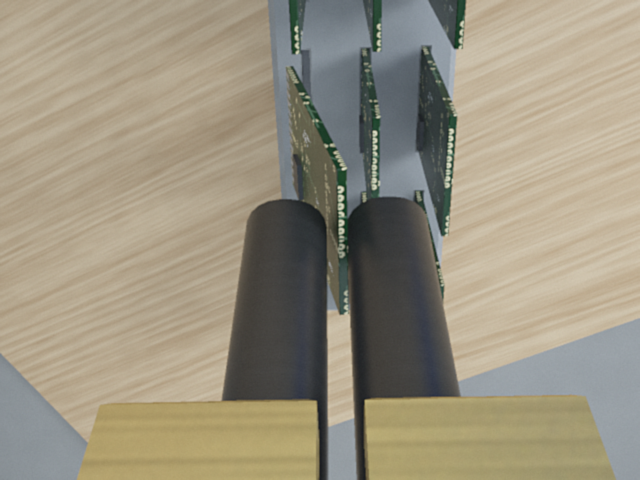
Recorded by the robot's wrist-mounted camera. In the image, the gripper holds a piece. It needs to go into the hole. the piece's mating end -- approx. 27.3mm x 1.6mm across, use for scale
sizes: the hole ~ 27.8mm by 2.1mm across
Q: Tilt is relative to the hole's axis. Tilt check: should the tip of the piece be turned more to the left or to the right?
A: right

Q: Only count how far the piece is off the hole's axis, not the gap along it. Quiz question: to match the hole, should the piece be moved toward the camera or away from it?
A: Away from it

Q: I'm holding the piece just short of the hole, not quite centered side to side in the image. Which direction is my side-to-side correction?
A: Rightward.

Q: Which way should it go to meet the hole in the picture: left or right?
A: Right

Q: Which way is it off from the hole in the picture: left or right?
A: Left
